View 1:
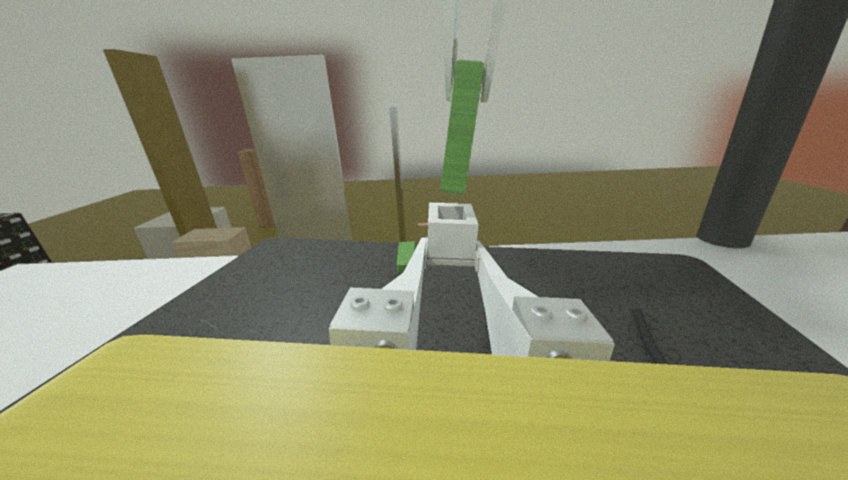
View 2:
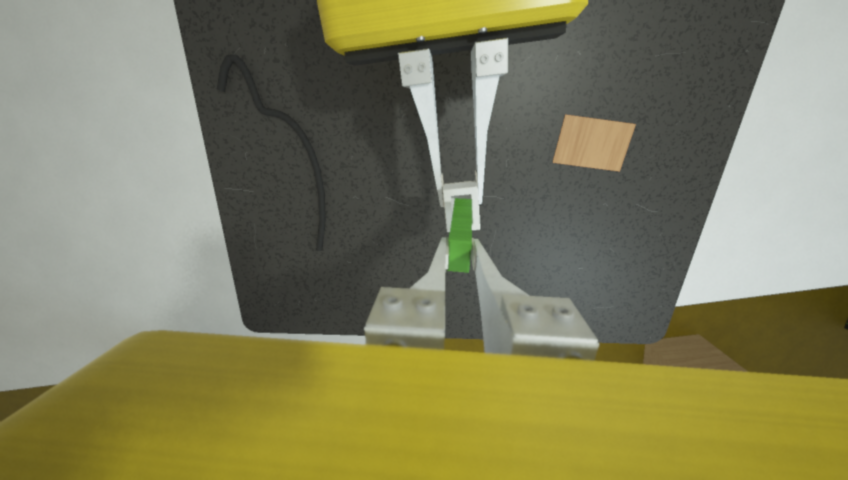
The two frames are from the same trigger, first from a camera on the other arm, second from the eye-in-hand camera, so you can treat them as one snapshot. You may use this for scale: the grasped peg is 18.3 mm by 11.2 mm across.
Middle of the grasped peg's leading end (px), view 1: (453, 191)
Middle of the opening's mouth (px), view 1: (451, 212)
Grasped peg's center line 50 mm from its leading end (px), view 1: (469, 78)
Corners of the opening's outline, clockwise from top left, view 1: (438, 205), (463, 206), (467, 219), (438, 218)
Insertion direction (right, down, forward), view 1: [-0.03, 0.91, 0.41]
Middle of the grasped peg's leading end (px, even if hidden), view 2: (462, 211)
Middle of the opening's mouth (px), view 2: (461, 210)
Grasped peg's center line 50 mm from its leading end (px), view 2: (459, 252)
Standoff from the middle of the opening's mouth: 11 mm
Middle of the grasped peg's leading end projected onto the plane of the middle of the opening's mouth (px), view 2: (461, 206)
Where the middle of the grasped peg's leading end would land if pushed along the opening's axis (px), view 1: (451, 213)

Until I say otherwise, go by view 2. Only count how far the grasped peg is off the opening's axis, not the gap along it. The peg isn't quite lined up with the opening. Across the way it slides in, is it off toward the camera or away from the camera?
toward

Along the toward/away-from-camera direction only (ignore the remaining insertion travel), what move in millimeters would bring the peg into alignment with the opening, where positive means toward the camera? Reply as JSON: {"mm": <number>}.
{"mm": -2}

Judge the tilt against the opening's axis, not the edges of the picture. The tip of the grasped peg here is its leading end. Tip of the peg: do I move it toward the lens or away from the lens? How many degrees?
Away from the lens, 8.0°

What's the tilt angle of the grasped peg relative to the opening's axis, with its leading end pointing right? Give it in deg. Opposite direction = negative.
5.3

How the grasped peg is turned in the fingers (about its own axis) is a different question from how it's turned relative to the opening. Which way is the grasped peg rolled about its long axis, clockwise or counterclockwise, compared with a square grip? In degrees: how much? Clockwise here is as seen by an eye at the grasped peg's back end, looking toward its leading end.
Counterclockwise, 0.3°

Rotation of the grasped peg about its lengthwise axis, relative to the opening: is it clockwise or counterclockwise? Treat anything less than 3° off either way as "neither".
Clockwise

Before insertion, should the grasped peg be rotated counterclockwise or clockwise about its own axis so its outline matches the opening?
Counterclockwise
